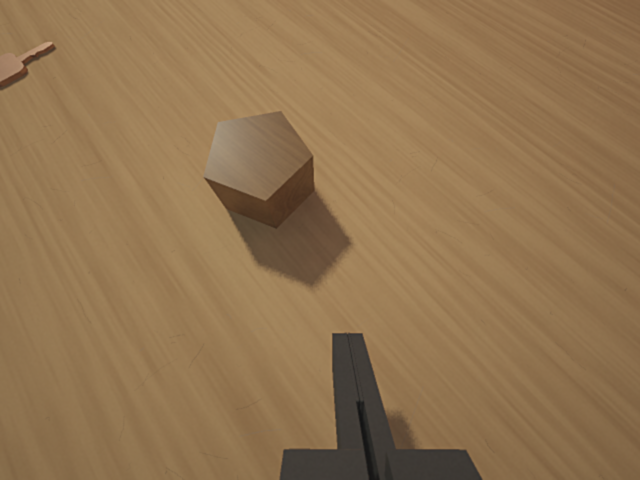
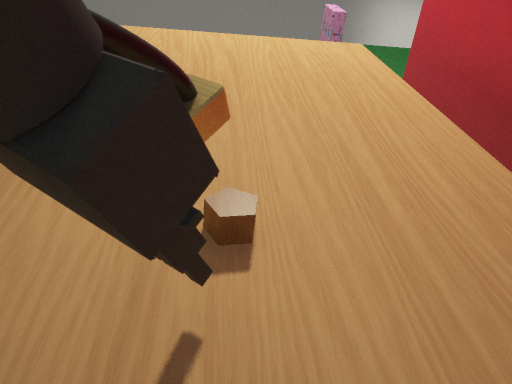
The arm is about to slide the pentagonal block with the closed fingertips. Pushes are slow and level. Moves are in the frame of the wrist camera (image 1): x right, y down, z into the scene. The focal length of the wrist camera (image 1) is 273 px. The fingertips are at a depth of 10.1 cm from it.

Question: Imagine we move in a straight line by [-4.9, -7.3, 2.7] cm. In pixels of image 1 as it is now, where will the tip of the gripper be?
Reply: [237, 170]

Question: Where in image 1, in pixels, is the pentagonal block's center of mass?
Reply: [262, 171]

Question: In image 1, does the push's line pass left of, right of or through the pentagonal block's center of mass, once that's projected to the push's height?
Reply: Left of it

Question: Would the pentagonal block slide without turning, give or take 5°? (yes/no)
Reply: no

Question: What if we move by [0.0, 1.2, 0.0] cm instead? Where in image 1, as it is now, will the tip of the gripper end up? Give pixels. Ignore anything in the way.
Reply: [346, 380]

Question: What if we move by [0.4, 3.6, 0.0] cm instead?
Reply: [356, 446]
